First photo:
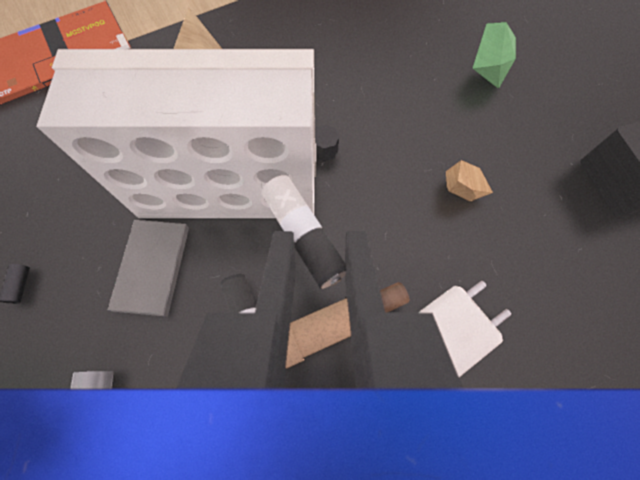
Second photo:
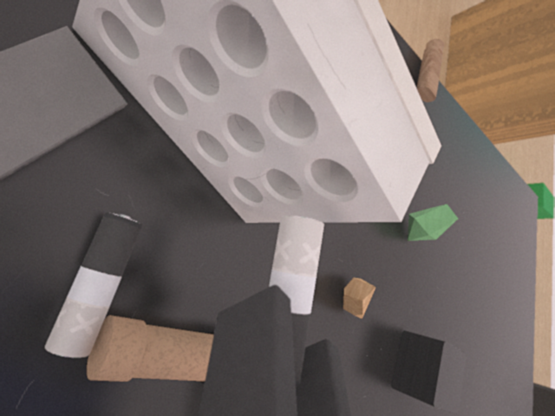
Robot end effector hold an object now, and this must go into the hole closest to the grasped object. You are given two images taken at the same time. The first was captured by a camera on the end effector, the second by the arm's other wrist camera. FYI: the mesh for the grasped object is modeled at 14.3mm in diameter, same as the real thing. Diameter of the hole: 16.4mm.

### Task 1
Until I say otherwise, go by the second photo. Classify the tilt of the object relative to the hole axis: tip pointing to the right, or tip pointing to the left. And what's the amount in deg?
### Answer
left, 24°

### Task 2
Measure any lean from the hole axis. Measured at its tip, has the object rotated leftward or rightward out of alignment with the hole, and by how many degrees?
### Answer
Leftward, 24°

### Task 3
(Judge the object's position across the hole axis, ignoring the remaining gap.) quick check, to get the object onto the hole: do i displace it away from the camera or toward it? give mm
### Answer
toward the camera, 7 mm

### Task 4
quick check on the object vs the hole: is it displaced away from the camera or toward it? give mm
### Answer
away from the camera, 7 mm

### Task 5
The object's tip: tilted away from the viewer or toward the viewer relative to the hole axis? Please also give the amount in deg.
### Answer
toward, 21°
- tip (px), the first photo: (275, 185)
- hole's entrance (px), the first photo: (266, 150)
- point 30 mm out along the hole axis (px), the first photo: (262, 212)
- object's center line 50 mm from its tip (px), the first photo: (335, 279)
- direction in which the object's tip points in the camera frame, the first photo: [-0.52, -0.81, 0.28]
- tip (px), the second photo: (302, 219)
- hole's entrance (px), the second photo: (329, 180)
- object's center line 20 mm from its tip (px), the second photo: (292, 280)
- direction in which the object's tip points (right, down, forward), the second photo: [0.17, -0.97, 0.15]
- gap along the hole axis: 14 mm
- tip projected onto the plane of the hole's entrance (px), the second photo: (322, 190)
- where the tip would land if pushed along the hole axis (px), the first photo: (276, 158)
